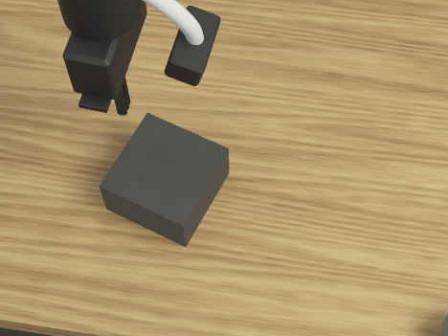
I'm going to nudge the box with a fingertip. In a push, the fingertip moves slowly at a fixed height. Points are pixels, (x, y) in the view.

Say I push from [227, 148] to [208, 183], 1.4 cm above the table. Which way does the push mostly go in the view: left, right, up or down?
down

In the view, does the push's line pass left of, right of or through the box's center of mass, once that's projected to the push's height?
Right of it

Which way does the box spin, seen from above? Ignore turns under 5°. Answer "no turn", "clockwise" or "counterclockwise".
clockwise
